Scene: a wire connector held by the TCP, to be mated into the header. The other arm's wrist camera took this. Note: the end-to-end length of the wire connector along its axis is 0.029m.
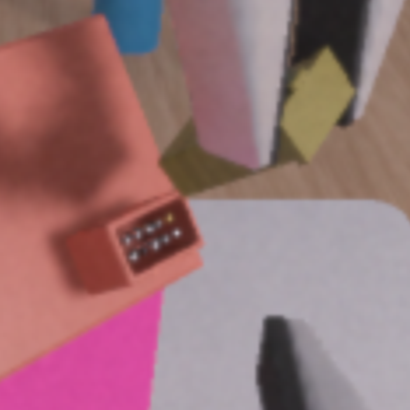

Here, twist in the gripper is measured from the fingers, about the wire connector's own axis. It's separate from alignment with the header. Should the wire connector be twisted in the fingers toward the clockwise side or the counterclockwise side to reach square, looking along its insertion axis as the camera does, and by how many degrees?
the clockwise side, 20.8 degrees
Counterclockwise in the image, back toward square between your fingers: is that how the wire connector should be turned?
No
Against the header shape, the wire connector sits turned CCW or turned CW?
CCW
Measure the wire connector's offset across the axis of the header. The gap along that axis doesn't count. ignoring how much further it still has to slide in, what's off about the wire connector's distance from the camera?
it's too far
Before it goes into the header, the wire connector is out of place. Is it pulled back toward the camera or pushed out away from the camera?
Pushed out
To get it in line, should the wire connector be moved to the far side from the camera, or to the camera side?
To the camera side, 9 mm.
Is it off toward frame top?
Yes
